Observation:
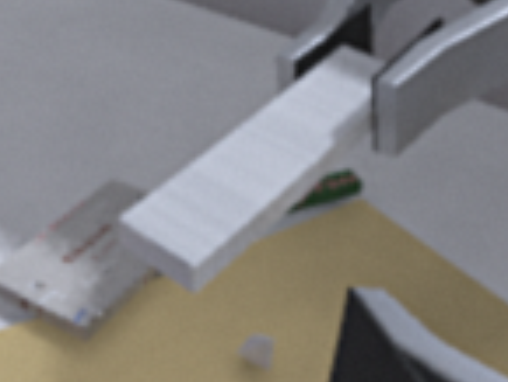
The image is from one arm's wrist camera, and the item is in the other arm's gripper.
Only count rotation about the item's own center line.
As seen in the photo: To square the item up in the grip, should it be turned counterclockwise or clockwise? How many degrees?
counterclockwise, 10°
